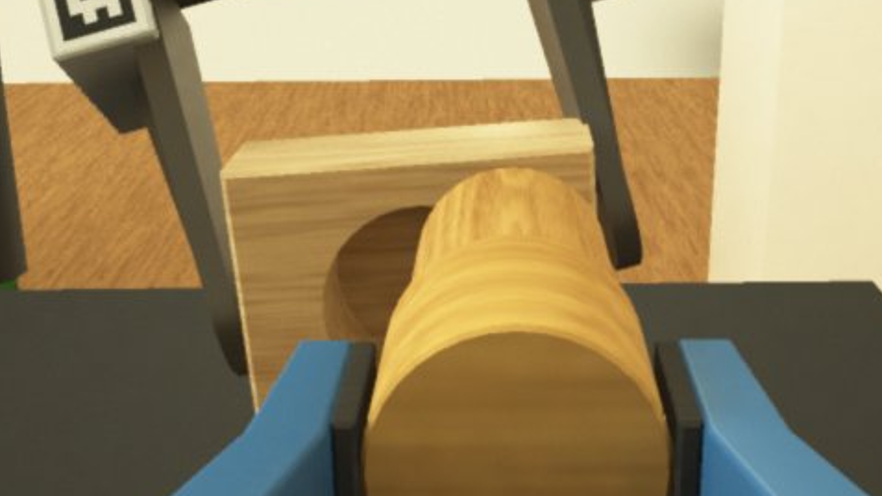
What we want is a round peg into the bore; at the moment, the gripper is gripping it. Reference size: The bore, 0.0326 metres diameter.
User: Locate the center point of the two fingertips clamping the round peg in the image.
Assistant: (514, 395)

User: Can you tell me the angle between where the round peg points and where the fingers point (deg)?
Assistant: 0

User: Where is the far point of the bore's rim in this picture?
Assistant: (421, 405)

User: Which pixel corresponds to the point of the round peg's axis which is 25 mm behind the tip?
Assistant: (513, 318)

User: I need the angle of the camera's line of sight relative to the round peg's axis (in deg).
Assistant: 17

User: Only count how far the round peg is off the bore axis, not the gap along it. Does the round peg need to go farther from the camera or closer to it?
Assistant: Farther from the camera, by 13 mm.

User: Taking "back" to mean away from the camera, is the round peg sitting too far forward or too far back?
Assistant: too far forward

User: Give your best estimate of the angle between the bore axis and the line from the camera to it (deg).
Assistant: 19

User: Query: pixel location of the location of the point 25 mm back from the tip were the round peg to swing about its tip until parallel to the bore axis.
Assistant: (513, 318)

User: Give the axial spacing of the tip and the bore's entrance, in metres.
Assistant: 0.013

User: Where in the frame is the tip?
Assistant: (512, 260)

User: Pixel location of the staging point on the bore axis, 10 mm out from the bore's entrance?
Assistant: (424, 330)

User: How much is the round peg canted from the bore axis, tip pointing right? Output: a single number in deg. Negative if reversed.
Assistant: 0

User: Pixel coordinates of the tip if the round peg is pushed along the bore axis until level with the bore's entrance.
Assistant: (511, 235)

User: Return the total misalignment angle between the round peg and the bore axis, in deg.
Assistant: 0
